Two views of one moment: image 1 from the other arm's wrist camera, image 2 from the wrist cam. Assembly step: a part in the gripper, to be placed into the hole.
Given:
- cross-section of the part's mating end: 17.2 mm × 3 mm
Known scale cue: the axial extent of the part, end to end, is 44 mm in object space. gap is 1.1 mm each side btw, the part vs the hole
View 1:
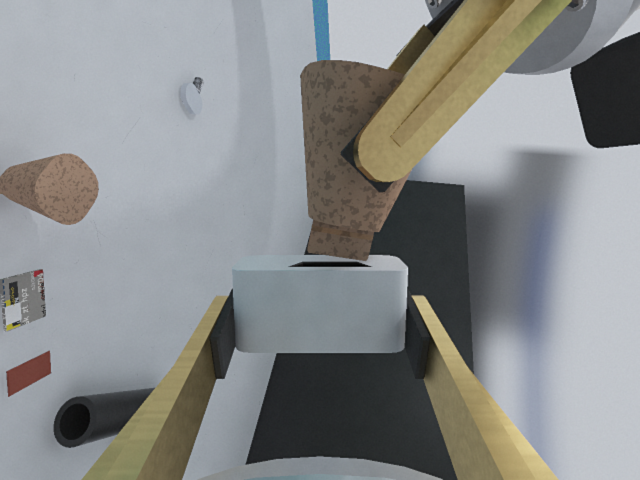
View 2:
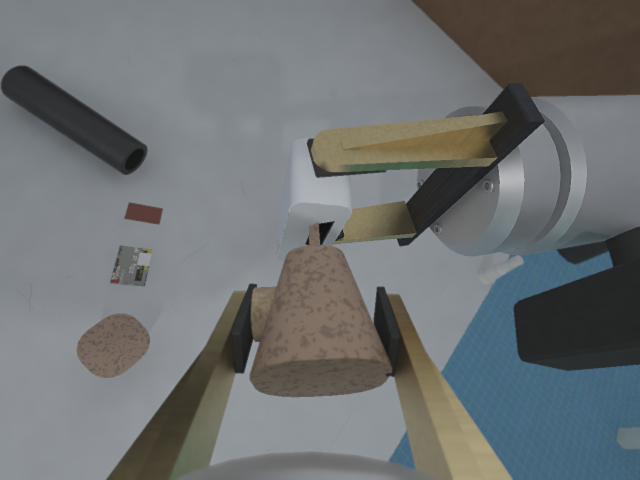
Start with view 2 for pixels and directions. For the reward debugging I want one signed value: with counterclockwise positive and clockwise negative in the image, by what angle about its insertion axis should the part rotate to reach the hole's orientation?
-11°
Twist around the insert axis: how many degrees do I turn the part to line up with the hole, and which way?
11°, clockwise
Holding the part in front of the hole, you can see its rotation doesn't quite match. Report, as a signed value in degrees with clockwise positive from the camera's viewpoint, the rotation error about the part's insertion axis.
-11 degrees
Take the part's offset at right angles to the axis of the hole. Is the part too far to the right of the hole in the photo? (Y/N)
N
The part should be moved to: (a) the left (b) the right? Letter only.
b
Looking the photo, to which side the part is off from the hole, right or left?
Left
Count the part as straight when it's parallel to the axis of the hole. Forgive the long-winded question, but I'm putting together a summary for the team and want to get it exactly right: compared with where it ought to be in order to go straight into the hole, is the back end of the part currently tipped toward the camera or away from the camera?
Toward
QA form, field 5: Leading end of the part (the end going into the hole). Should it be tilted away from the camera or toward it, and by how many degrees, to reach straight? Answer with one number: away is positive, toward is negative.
-11°
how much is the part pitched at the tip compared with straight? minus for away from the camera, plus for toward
-11°
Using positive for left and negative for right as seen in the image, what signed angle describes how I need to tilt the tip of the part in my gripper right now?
-2°
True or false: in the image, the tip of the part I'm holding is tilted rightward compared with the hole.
False
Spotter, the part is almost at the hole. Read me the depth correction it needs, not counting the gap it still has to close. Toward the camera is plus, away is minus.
-2.1 mm
